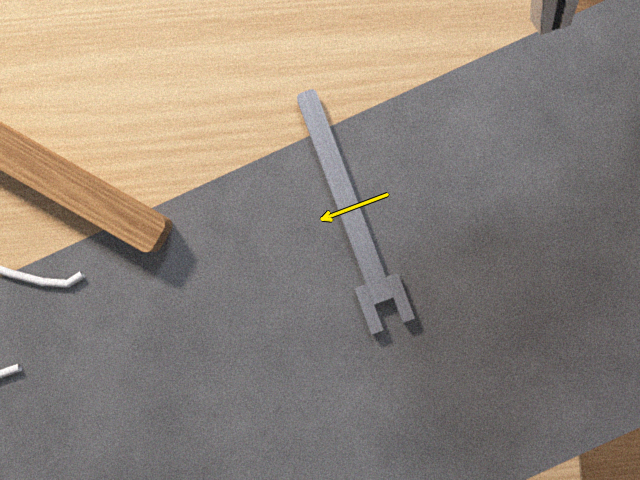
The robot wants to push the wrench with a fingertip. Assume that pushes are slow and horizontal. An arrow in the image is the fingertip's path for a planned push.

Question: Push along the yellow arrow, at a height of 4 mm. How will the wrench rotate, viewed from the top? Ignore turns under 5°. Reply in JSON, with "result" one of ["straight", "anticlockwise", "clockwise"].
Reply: {"result": "anticlockwise"}
